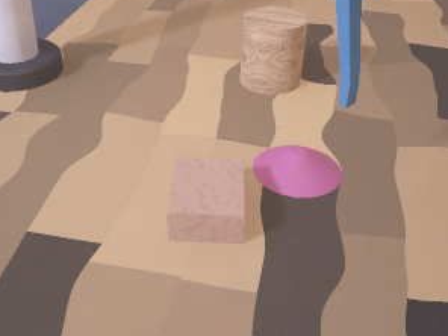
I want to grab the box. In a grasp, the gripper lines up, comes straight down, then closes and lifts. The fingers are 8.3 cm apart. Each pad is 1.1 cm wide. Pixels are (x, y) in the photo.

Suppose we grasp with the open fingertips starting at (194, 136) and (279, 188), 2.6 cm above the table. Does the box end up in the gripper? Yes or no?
No
